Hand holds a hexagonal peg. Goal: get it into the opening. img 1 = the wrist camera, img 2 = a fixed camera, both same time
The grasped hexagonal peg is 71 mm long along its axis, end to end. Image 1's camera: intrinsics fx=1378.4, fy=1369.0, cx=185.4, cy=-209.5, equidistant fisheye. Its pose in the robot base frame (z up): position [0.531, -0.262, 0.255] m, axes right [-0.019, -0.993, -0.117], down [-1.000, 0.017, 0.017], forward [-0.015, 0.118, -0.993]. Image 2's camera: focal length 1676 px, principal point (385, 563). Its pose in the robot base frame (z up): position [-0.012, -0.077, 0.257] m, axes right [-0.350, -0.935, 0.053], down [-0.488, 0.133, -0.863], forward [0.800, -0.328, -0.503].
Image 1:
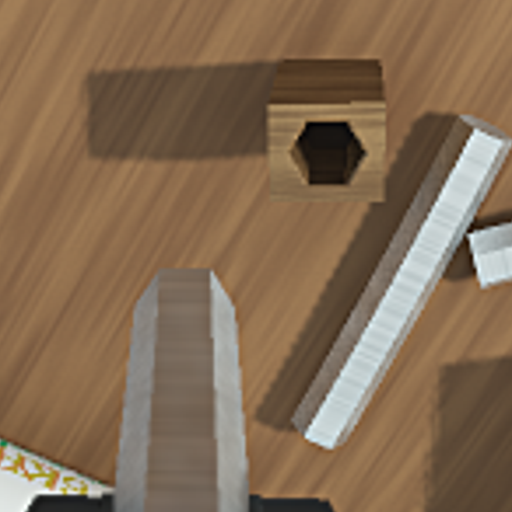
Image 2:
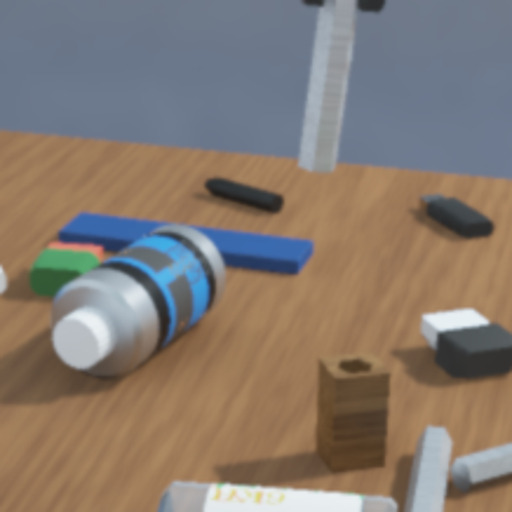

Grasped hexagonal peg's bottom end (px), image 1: (184, 307)
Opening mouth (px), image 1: (326, 153)
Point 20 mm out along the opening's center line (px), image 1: (324, 189)
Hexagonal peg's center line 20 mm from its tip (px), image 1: (183, 376)
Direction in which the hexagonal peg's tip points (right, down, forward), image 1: [0.01, -0.01, 1.00]
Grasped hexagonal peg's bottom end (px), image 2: (316, 167)
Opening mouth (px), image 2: (354, 365)
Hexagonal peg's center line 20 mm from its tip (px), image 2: (325, 102)
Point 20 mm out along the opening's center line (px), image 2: (357, 308)
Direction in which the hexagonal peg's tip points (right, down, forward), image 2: [-0.16, 0.87, 0.46]
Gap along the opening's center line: 67.6 mm
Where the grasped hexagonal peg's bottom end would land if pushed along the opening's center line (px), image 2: (309, 369)
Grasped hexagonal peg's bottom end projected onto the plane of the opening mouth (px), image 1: (233, 153)

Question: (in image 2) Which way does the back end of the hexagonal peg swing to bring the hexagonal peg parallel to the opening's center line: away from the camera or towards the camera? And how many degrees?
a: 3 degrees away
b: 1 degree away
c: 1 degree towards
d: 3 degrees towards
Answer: d

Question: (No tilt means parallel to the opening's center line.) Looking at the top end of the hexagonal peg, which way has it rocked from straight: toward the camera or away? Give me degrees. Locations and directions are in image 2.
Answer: Away from the camera, 3°

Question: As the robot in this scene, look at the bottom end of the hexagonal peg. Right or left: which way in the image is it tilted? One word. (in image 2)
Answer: left

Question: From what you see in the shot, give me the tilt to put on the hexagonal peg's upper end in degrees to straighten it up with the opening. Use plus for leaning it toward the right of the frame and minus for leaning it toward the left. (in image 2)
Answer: -6°

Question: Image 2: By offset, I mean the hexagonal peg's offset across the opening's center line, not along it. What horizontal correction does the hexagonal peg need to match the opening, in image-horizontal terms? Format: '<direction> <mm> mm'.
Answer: right 14.6 mm

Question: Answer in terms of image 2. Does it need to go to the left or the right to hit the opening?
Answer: right

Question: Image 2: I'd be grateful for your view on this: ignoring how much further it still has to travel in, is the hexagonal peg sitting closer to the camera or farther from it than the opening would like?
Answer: closer

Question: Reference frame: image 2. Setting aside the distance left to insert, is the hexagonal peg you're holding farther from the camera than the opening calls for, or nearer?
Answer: Nearer
